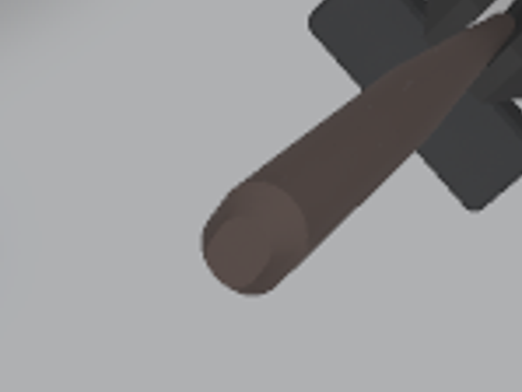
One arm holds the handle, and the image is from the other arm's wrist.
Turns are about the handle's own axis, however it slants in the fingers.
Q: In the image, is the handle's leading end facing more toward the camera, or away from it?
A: toward
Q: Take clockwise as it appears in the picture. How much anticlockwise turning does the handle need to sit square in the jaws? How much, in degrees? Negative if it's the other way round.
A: -7
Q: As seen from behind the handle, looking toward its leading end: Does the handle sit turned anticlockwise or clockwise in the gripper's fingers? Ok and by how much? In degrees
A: clockwise, 7 degrees
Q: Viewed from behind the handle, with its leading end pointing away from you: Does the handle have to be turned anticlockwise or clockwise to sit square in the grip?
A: anticlockwise
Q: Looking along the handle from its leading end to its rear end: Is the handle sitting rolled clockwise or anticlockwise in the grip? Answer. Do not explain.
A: anticlockwise
